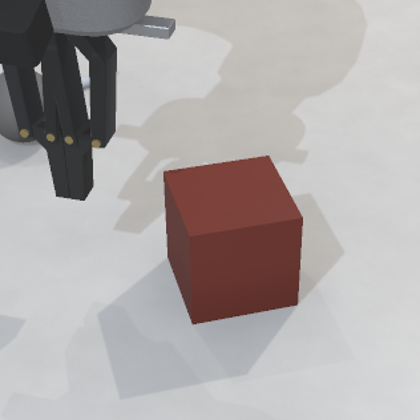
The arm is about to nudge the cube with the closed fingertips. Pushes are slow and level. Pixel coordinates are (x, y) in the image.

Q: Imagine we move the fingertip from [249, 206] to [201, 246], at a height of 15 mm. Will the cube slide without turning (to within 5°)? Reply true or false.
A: false
